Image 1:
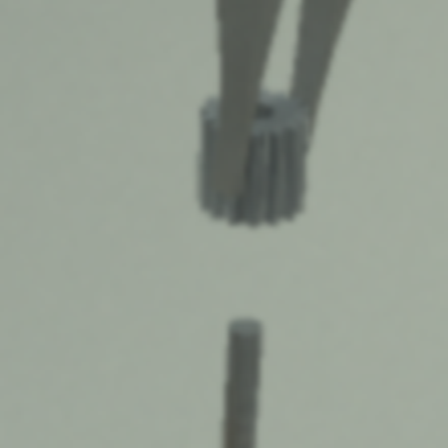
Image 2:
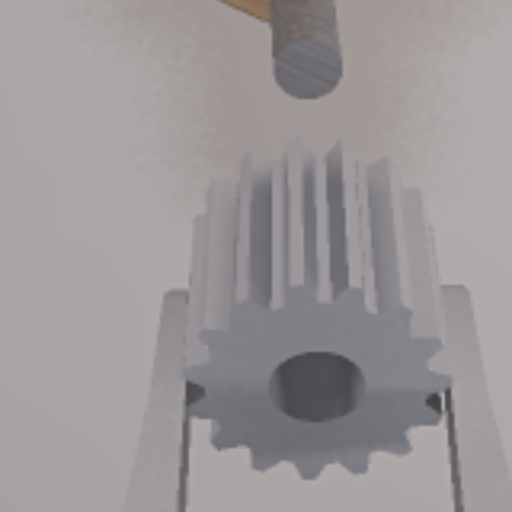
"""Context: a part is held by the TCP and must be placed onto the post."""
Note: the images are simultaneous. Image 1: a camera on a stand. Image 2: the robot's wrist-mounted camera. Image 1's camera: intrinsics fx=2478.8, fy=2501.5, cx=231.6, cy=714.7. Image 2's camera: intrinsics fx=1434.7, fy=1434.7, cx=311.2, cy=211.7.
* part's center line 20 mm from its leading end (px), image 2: (317, 381)
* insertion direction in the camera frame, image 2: [-0.05, -0.61, 0.79]
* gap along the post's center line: 29 mm
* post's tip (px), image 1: (245, 326)
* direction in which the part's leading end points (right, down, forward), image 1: [-0.03, 0.78, 0.62]
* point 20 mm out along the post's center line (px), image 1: (250, 242)
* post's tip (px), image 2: (308, 70)
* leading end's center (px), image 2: (313, 235)

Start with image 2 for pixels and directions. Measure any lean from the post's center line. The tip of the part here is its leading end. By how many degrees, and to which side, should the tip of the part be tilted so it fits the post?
2° to the left
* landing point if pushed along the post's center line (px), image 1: (244, 328)
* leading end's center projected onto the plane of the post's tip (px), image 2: (299, 72)
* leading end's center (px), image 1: (251, 203)
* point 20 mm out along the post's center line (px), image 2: (317, 174)

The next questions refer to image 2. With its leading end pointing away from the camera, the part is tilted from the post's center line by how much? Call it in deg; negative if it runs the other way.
0
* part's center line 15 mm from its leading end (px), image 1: (254, 136)

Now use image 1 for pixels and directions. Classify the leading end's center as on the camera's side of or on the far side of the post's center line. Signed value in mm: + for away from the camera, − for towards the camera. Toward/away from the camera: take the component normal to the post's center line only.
-1

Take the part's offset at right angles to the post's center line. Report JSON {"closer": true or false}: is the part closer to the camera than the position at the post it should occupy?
{"closer": true}

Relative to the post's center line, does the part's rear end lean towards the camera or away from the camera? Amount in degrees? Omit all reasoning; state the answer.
towards, 2°
